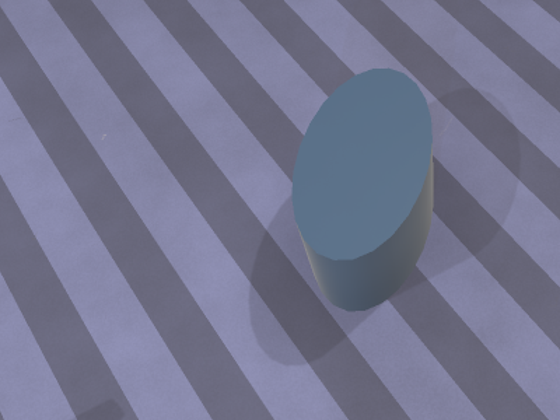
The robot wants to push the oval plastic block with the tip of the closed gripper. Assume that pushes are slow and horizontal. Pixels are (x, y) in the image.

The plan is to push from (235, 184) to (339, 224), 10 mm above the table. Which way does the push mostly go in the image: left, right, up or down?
right

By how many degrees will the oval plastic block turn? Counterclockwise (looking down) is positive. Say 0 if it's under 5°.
21
